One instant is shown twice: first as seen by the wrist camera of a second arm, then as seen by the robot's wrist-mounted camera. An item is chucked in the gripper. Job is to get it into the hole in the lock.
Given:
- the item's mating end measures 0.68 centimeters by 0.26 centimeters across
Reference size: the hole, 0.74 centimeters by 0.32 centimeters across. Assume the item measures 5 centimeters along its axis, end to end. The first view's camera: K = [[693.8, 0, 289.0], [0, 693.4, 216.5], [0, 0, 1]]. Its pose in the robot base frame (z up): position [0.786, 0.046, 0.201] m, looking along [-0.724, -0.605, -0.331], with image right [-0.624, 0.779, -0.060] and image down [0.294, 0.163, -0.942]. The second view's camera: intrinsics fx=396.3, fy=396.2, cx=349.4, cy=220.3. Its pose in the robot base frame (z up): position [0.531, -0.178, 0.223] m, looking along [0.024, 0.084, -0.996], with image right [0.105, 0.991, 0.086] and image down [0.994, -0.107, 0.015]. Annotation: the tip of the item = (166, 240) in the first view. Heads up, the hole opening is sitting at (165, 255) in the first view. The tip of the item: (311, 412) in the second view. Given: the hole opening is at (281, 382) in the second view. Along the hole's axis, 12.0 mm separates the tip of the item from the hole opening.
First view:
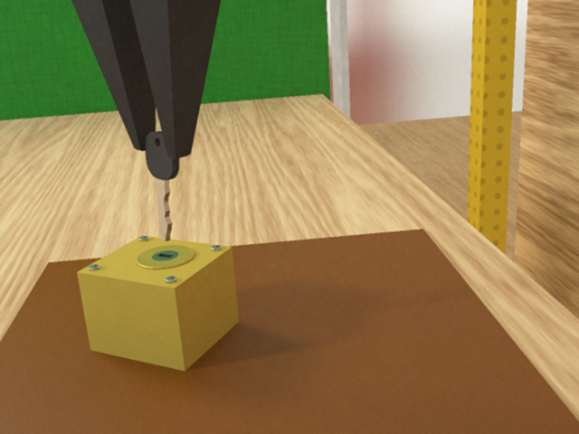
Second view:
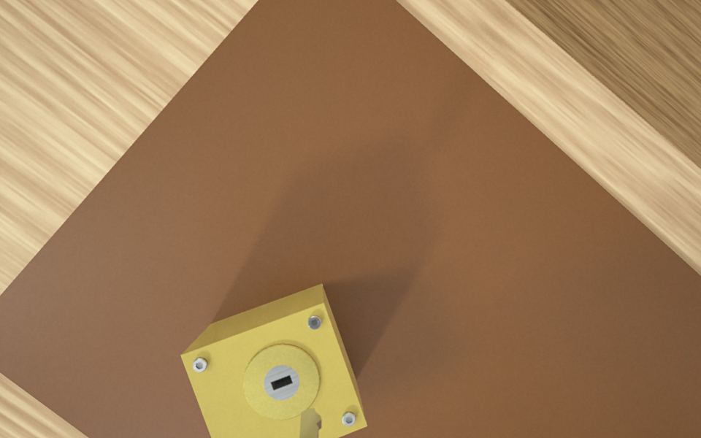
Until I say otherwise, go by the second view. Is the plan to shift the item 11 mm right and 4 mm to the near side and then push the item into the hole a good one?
No. That move goes the wrong way. Tilt the item's tail end 4° to the far side, pivoting on its tip. Twist it 20° counterclockwise, as seen from its tail end. Shift the item 11 mm left and 4 mm to the near side. Then slide it straight in.
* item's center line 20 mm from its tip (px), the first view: (164, 198)
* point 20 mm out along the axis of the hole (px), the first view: (160, 216)
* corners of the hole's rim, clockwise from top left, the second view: (270, 382), (289, 374), (292, 383), (273, 390)
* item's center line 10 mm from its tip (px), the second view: (311, 425)
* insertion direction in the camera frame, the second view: [-0.09, -0.01, 1.00]
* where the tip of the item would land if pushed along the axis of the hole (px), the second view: (311, 396)
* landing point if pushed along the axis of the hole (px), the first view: (169, 264)
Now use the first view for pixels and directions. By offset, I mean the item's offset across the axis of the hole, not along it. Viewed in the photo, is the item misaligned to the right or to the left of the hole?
Right
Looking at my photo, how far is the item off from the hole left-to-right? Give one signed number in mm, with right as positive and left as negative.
+1 mm
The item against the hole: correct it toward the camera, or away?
away
